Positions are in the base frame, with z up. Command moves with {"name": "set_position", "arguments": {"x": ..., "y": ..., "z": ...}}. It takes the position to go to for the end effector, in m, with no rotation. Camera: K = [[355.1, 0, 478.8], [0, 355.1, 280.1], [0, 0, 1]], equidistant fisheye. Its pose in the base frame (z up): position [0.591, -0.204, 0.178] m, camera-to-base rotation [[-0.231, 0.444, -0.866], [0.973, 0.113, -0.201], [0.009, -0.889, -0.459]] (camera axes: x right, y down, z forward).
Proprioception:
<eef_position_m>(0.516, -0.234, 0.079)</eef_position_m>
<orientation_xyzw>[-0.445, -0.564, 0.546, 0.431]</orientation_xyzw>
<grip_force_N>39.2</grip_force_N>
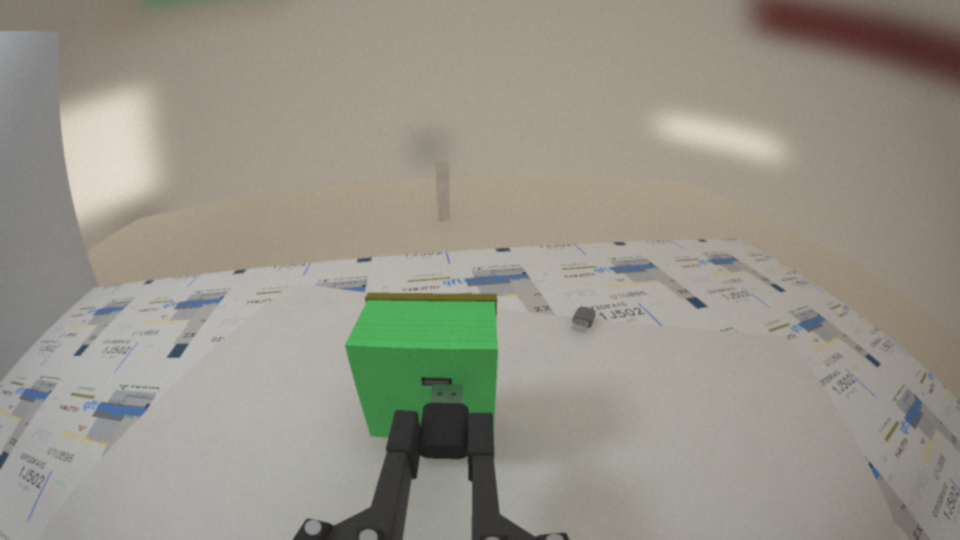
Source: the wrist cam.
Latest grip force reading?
39.2 N
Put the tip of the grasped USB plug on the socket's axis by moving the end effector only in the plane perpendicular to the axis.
{"name": "set_position", "arguments": {"x": 0.517, "y": -0.239, "z": 0.079}}
